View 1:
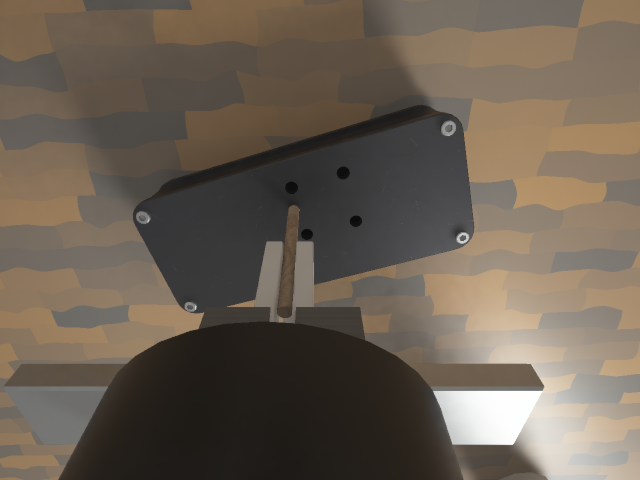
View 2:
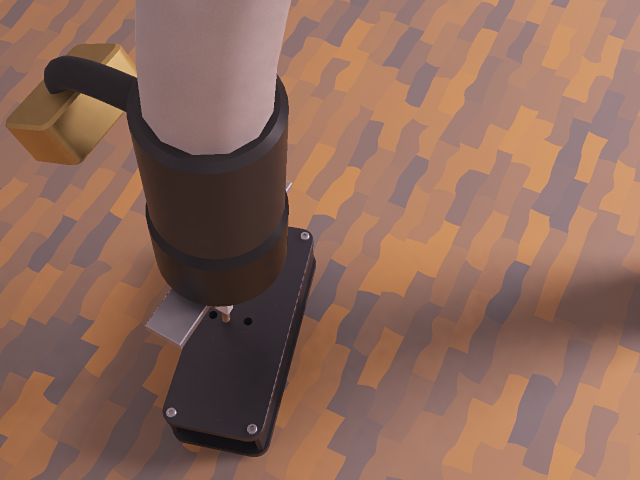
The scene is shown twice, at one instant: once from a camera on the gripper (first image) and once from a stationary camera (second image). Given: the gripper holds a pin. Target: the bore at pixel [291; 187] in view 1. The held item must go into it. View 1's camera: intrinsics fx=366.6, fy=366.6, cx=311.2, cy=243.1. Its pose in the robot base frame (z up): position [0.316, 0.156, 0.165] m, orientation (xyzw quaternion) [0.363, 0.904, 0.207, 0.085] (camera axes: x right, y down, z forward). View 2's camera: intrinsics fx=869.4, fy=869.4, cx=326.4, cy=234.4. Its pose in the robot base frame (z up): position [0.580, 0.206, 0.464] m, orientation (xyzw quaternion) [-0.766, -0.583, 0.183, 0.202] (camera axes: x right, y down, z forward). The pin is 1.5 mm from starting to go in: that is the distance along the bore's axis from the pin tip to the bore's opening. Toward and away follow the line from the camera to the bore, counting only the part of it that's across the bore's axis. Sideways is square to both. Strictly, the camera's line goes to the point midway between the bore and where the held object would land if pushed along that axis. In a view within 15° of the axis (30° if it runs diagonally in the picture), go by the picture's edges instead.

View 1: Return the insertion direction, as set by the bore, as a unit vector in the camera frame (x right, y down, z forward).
[0.00, -0.44, 0.90]
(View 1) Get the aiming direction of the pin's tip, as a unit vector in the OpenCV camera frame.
[0.00, -0.54, 0.84]
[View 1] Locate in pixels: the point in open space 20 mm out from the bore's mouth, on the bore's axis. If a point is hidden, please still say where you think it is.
[288, 206]
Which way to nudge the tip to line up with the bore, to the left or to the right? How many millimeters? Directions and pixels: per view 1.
Left, 2 mm
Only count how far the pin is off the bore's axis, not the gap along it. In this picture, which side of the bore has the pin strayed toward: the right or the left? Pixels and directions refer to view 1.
It has strayed toward the right.
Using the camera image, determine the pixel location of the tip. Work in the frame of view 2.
[226, 318]
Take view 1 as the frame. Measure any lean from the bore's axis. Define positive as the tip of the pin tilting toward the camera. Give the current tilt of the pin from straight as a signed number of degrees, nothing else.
7
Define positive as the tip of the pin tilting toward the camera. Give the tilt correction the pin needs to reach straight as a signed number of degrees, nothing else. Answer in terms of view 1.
-7
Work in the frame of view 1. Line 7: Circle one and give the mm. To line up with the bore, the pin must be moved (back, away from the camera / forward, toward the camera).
Forward, toward the camera, 8 mm
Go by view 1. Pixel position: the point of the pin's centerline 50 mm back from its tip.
[286, 296]
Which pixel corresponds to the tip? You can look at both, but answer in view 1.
[293, 210]
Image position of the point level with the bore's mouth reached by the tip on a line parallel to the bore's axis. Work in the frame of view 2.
[226, 320]
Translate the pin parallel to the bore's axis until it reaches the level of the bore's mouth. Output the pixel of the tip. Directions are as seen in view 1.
[294, 208]
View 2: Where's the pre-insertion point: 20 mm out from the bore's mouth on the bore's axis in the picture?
[207, 298]
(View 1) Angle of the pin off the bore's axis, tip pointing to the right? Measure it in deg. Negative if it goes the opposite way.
-1
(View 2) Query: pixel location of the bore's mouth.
[213, 314]
